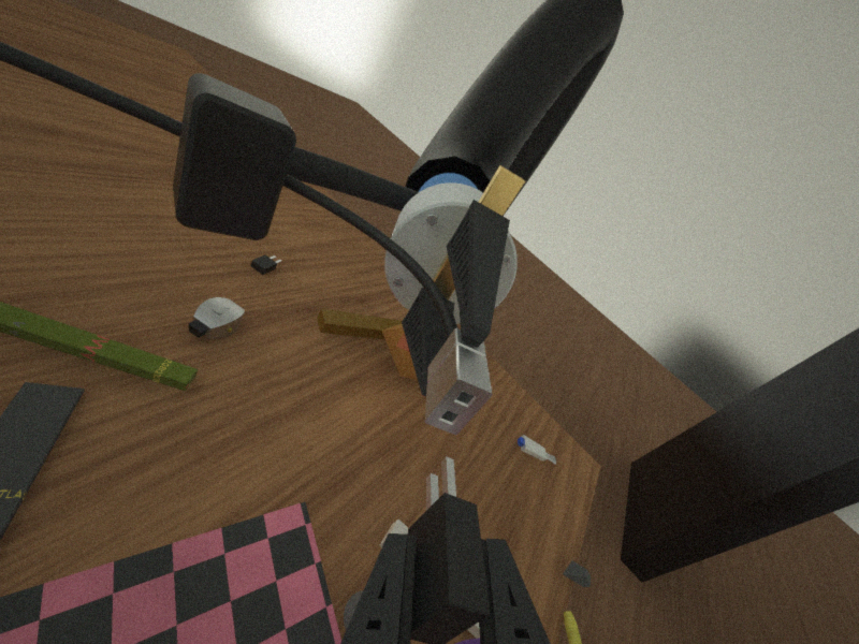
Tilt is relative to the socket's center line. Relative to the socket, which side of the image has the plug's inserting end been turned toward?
Left

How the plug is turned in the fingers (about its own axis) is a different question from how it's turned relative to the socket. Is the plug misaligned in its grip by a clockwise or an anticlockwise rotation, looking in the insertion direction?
Clockwise

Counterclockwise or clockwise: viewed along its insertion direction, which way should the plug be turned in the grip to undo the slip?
It should be turned counterclockwise in the grip.

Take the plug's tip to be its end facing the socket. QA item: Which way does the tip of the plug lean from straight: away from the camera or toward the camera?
The tip leans 3° away from the camera.

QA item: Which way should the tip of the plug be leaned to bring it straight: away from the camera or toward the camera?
The tip should be leaned 3° toward the camera.

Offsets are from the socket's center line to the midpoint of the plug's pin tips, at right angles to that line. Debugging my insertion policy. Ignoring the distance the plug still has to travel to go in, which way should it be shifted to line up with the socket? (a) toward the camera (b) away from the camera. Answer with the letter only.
a

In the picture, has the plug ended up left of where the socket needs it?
Yes

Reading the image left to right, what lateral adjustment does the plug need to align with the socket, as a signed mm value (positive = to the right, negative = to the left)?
+5 mm

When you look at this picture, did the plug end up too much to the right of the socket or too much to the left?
left
